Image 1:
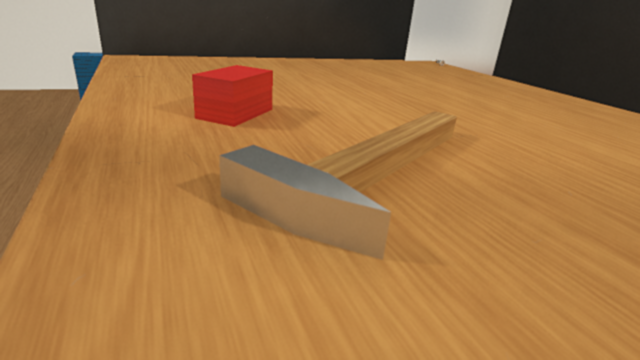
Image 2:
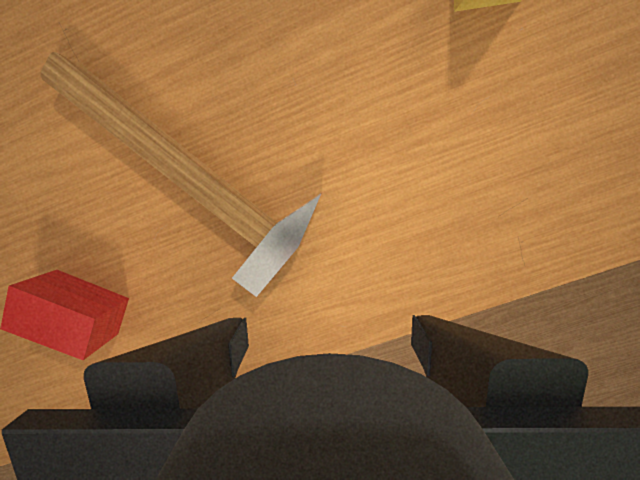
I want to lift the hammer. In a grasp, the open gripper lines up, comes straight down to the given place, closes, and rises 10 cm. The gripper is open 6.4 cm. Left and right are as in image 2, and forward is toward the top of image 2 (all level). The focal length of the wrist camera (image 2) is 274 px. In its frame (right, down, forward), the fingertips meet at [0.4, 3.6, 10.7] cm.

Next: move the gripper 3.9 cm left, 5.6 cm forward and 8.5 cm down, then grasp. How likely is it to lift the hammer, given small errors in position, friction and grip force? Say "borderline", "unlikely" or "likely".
unlikely

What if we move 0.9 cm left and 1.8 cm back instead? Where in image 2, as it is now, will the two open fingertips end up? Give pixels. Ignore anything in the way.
[229, 371] and [386, 370]

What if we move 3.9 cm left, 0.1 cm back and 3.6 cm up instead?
[67, 408] and [305, 407]
